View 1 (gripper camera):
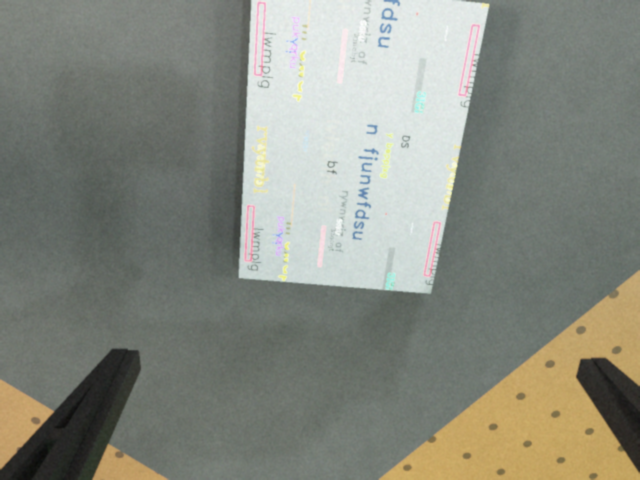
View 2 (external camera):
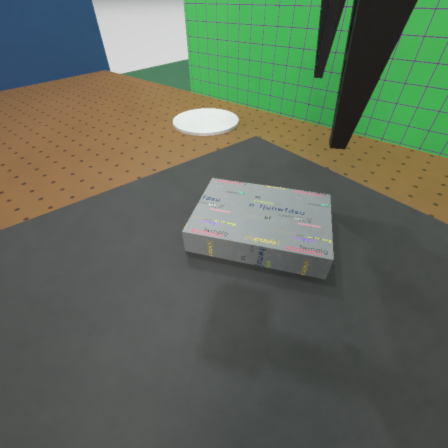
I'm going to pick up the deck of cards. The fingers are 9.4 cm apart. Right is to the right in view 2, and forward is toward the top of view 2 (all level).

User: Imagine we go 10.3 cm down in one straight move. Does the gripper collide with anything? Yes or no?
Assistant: Yes
